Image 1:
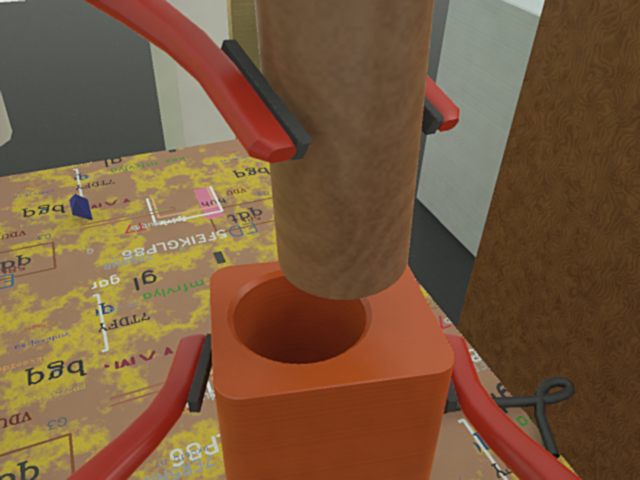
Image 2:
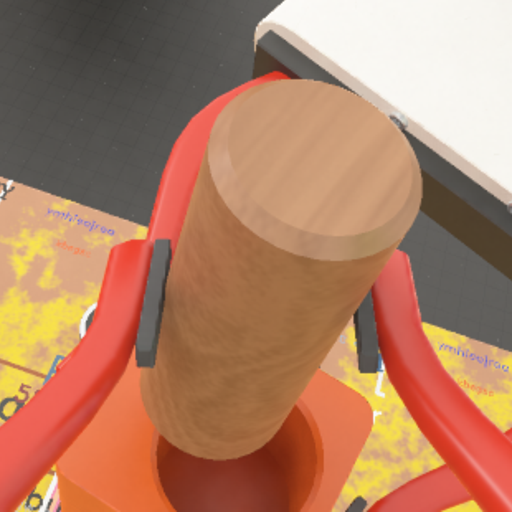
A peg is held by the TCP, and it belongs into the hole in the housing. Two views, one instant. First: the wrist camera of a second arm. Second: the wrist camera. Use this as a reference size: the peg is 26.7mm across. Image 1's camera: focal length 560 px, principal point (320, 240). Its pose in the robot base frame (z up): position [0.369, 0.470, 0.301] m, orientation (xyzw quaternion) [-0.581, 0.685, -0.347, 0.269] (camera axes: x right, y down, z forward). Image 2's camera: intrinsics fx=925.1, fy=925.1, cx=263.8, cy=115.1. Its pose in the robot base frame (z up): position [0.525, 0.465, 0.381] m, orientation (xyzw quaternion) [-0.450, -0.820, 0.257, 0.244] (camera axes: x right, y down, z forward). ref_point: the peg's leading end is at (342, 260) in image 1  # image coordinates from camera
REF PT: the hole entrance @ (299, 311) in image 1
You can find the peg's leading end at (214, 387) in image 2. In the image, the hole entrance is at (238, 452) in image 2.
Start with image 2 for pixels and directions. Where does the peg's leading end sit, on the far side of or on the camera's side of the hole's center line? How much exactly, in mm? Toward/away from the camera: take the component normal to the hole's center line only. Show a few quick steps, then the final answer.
Image 2: tip at (214, 387), hole at (238, 452)
Image 1: tip at (342, 260), hole at (299, 311)
Let g be the gap along the axis, d the offset away from image 2's camera, and s the offset to the right in image 2
s ≈ -7.8 mm
In image 2 it looks 8.4 mm out along the axis: 0.3 g + 0.95 d + 0.07 s = 8.4
In image 1 it looks 10.2 mm out along the axis: 0.75 g - 0.61 d - 0.24 s = 10.2
Solving: g = 14.9 mm, d = 4.7 mm
=> far side, 4.7 mm

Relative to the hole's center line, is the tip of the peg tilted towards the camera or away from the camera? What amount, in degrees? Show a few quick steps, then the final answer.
If it were straight, the peg would be seen about 21° from end-on
It's seen about 25° from end-on
Its tail end leans 25 - 21 = 4° away from the camera, so its tip points towards the camera
=> towards, 4 deg

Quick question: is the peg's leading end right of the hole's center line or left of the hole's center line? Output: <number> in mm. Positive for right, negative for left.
-7.8

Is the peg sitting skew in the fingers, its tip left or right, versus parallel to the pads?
left

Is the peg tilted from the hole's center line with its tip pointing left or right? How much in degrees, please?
left, 4 deg
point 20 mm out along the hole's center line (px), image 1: (299, 236)
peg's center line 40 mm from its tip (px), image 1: (343, 76)
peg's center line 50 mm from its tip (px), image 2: (281, 241)
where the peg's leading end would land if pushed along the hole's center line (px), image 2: (206, 415)
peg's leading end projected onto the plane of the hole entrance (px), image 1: (340, 315)

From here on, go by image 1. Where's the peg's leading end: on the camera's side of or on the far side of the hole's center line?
camera's side
